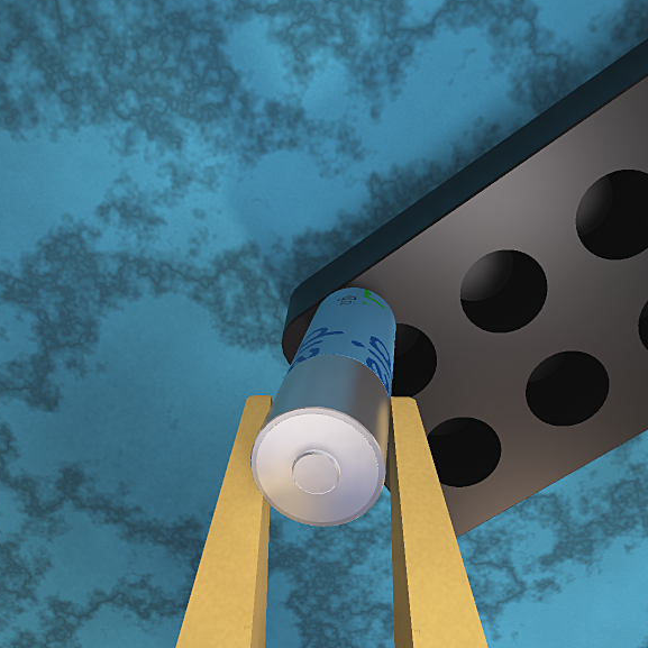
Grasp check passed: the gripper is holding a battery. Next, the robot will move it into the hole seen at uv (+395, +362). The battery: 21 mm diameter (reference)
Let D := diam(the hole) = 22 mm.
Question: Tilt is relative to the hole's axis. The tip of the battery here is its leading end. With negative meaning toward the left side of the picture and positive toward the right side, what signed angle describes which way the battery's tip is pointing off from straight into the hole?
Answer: +7°
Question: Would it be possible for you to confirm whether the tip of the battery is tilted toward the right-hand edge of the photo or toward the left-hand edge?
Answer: It is tilted toward the right-hand edge.
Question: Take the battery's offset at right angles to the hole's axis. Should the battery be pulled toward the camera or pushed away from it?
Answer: pushed
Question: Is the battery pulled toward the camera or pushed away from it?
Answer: pulled
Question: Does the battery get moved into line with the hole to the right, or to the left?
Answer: right
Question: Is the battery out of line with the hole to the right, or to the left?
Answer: left
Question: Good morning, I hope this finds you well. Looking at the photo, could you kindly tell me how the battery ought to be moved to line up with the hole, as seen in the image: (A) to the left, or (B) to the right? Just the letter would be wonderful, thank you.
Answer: B
